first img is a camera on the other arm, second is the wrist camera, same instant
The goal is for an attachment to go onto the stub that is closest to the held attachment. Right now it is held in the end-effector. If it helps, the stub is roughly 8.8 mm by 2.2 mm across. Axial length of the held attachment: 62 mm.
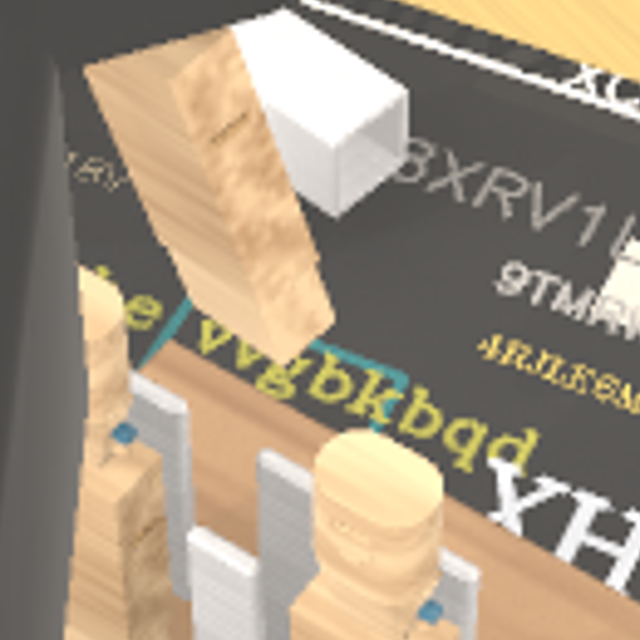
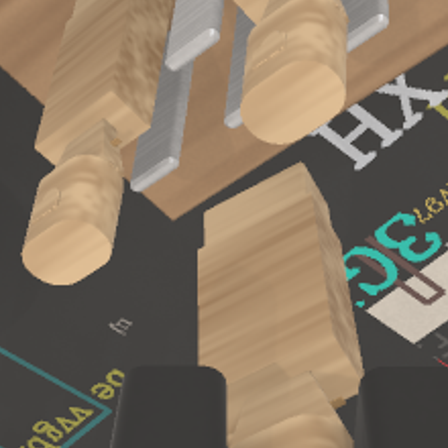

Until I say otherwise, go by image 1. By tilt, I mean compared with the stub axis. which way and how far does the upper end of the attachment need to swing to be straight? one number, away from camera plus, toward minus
-2°
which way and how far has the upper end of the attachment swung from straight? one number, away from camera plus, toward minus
+2°
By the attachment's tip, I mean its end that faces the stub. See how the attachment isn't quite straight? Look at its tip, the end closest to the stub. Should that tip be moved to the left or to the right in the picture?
Left
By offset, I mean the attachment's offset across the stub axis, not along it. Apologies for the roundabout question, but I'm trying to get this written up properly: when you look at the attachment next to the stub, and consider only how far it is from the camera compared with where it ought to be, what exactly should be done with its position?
Move it closer to the camera
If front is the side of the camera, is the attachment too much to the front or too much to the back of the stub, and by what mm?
Too much to the back, 3 mm.
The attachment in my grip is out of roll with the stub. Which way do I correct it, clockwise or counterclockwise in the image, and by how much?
Counterclockwise, by 11°.
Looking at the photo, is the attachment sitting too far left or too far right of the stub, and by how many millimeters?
Too far left, 3 mm
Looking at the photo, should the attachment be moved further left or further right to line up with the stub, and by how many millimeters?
Further right, 3 mm
